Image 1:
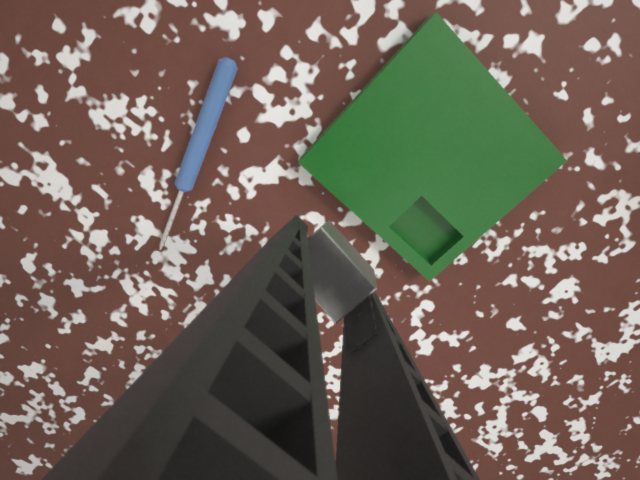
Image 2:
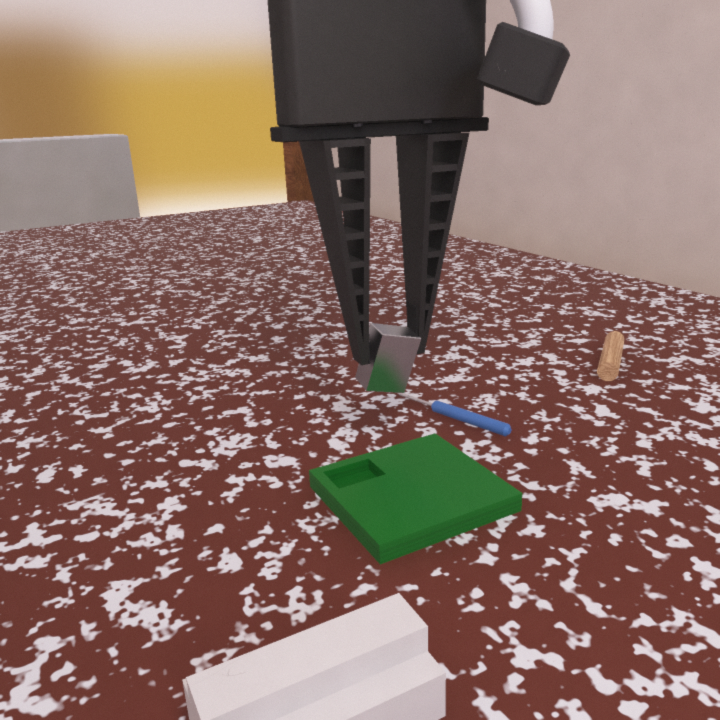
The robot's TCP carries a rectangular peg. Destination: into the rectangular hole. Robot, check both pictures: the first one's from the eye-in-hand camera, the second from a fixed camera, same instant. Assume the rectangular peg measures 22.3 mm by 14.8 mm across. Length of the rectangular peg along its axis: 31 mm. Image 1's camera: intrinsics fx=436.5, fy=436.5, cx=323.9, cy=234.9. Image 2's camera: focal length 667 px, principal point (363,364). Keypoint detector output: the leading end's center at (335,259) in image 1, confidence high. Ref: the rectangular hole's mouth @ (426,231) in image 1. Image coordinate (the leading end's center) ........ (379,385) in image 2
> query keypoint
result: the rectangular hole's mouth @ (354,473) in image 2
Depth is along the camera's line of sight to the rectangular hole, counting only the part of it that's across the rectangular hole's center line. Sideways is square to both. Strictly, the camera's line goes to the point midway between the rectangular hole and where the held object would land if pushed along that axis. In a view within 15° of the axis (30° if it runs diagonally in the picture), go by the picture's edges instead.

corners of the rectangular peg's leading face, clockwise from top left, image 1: (299,249), (329,221), (372,269), (341,295)
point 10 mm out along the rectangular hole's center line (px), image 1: (432,241)
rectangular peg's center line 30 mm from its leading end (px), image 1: (328,274)
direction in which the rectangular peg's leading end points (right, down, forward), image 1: [0.09, -0.09, 0.99]
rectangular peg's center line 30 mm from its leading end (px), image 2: (395,332)
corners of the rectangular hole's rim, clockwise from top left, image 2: (322,472), (368,458), (386,474), (339,488)
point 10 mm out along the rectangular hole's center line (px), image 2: (353,454)
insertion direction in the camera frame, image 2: [0.04, 0.93, 0.36]
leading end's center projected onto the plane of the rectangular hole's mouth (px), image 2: (381,438)
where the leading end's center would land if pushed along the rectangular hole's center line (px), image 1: (333,227)
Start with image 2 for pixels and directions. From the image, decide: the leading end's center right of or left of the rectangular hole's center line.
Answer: right
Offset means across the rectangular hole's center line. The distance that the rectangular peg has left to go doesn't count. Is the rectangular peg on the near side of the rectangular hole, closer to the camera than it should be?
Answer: No
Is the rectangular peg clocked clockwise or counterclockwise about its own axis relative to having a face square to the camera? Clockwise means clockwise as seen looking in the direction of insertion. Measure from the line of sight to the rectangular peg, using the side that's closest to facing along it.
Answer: counterclockwise
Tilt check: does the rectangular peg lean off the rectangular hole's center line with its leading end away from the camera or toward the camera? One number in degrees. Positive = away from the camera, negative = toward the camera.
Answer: 1
